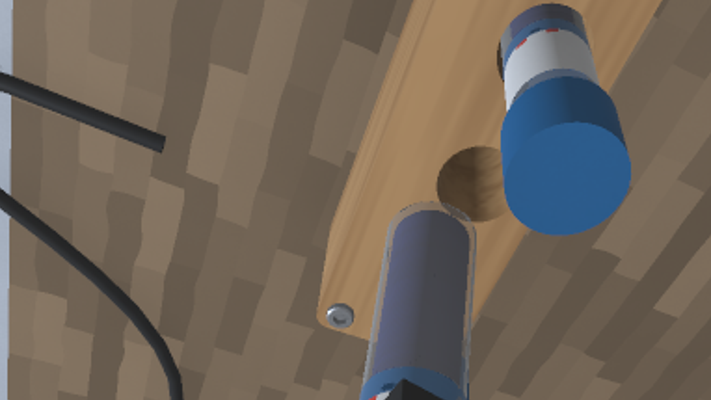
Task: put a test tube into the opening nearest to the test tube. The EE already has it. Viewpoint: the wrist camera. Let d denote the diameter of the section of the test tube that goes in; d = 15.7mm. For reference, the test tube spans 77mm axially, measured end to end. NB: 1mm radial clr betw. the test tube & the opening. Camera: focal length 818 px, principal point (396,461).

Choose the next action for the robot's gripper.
Tilt the test tube's back end 4° to the right and 4° nearer to the camera, pivoting on its leading end. Move the test tube 9 mm to the right and 11 mm further from the camera. Then push it straight in.
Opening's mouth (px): (478,185)
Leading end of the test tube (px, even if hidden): (432,235)
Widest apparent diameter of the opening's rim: 85 px
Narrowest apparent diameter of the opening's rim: 75 px
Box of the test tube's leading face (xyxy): [392, 201, 472, 266]
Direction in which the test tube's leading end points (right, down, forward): [0.10, -0.81, 0.58]
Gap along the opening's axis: 33 mm
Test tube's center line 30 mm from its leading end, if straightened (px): (429,351)
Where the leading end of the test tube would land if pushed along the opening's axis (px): (434,139)
